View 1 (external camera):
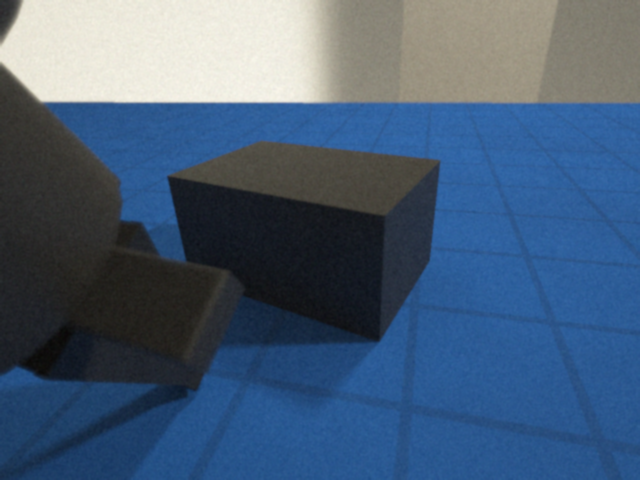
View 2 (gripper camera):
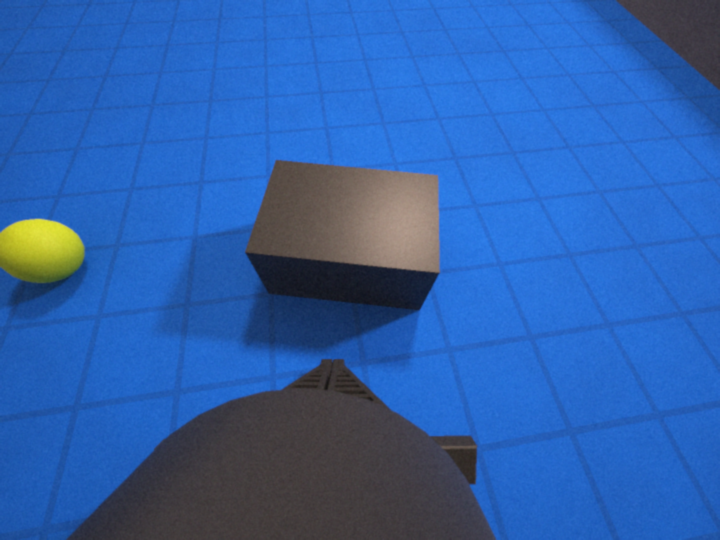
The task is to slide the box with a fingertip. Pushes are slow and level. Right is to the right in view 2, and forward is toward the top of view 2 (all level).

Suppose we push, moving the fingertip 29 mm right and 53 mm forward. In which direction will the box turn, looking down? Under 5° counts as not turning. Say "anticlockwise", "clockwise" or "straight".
anticlockwise
